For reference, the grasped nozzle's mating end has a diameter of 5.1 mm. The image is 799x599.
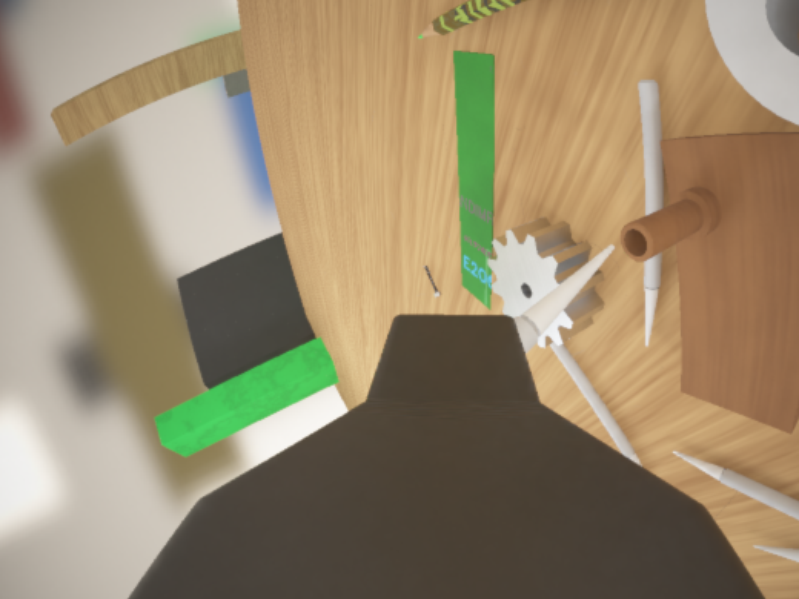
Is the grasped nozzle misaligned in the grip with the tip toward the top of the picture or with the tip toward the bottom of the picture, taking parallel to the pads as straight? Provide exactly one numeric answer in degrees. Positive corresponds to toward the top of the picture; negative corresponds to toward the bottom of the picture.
28
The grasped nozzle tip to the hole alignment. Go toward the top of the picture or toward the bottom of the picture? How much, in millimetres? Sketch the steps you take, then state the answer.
Tip at (612, 246), hole at (635, 242)
Gap along the axis ≈ 6.4 mm
Pushed straight in, it lands at (630, 237)
Its miss has a component of 6.7 px toward the top of the picture
Scale that way ≈ 4.88 px/mm
Offset = 6.7 / 4.88 = 1.4 mm
Answer: down, 1.4 mm
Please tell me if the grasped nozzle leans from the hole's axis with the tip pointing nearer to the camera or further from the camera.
nearer
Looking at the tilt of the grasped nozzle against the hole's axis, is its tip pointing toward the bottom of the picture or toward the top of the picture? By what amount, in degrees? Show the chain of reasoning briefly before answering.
Tip at (612, 246)
20 mm back along its center line: (546, 310)
If it were straight, that would be at (540, 281)
The difference has a component of 29.4 px toward the bottom of the picture
At about 5.82 px/mm, that's 29.4 / 5.82 = 5.1 mm
Its back end leans asin(5.1 / 20) = 15° that way, so its tip points toward the top of the picture
Answer: up, 15°
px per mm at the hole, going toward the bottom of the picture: 4.9
